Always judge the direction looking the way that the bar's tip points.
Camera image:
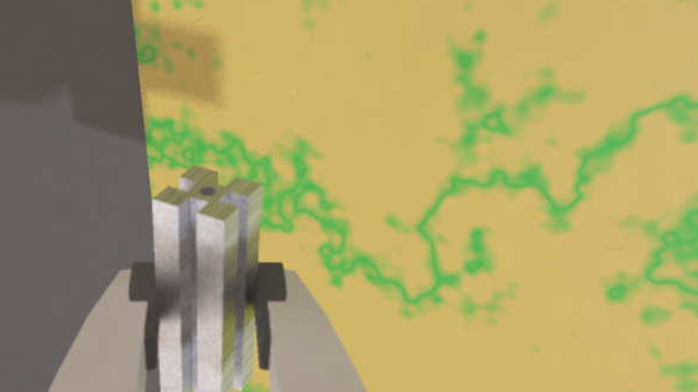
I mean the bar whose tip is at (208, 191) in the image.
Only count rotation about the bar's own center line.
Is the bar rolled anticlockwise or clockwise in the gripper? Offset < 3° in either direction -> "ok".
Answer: Anticlockwise

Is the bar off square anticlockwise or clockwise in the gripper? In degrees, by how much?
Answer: Anticlockwise, 30°
